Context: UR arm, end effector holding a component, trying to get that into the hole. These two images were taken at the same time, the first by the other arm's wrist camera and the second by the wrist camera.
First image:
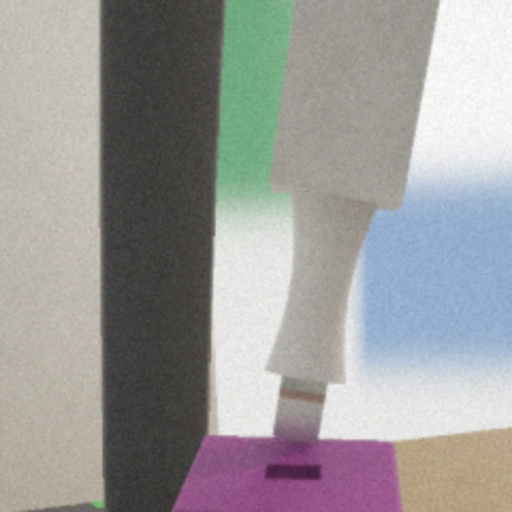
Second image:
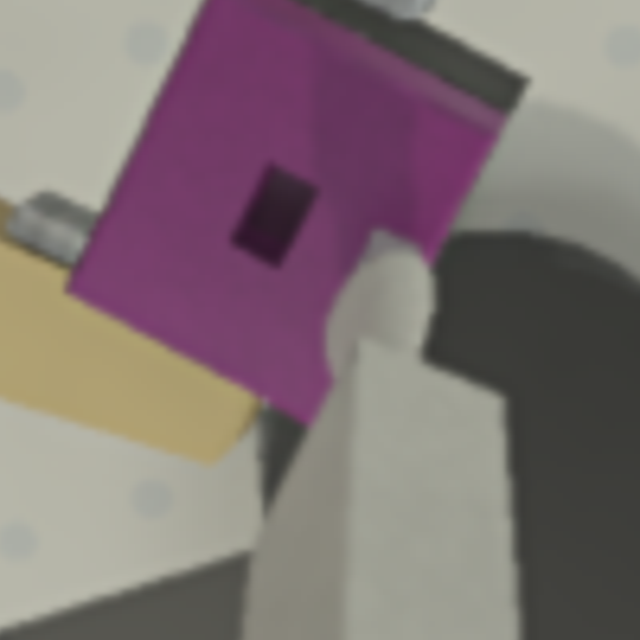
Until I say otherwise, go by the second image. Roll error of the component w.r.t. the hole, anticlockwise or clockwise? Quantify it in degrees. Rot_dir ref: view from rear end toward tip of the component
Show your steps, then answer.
Across its tip, its midline runs from x=358, y=262 to x=402, y=281
Matched to the hole, that would run from x=358, y=261 to x=401, y=281
So it's rolled about 2° anticlockwise
So: anticlockwise, 2°
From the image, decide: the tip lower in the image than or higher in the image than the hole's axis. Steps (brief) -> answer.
Tip at x=380, y=271, hole at x=274, y=216
Gap along the axis ≈ 0.6 mm
Pushed straight in, it lands at x=382, y=269
Its miss has a component of 50.4 px toward the bottom of the picture
Scale that way ≈ 20.98 px/mm
Offset = 50.4 / 20.98 = 2.4 mm
So: lower
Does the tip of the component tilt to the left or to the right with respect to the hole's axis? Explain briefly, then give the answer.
Tip at x=380, y=271
30 mm back along its center line: x=371, y=609
If it were straight, that would be at x=270, y=437
The difference has a component of 96.5 px to the right
At about 27.83 px/mm, that's 96.5 / 27.83 = 3.5 mm
Its rear end leans asin(3.5 / 30) = 7° that way, so its tip points to the left
So: left
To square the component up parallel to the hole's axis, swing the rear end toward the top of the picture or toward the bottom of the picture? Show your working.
Tip at x=380, y=271
30 mm back along its center line: x=371, y=609
If it were straight, that would be at x=270, y=437
The difference has a component of 175.6 px toward the bottom of the picture
At about 26.86 px/mm, that's 175.6 / 26.86 = 6.5 mm
Its rear end leans asin(6.5 / 30) = 13° that way, so its tip points toward the top of the picture
So: up
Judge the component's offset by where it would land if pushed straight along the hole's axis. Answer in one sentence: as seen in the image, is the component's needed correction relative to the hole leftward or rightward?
Its needed correction is leftward.
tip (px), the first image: x=295, y=437
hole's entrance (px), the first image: x=293, y=471
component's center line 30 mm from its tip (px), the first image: x=358, y=54
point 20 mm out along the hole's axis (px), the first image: x=294, y=206
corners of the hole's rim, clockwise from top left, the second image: x=268, y=160, x=321, y=188, x=279, y=271, x=227, y=243
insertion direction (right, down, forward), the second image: [0.14, -0.29, 0.95]
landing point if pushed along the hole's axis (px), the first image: x=295, y=444
